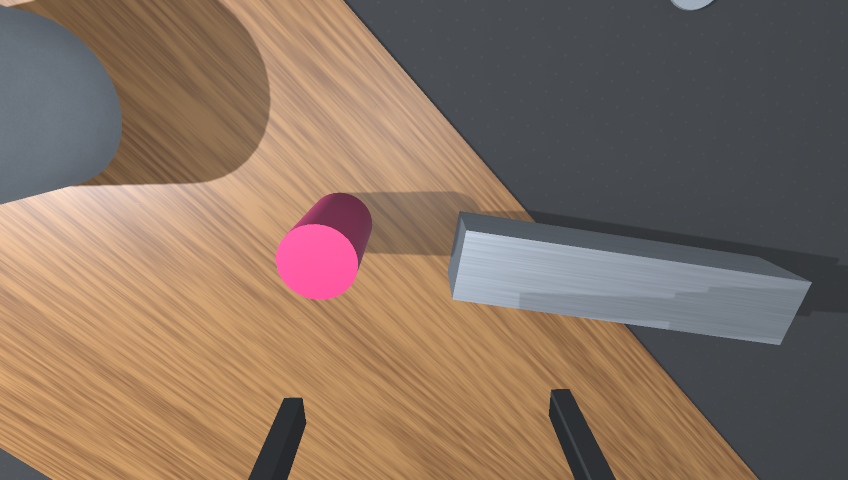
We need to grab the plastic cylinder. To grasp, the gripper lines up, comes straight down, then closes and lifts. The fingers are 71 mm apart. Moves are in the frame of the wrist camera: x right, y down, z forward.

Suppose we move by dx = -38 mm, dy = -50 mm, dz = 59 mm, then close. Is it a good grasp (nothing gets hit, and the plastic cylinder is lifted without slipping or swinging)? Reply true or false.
true

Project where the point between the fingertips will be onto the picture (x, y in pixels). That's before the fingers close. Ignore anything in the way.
[339, 235]

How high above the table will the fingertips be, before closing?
33 mm
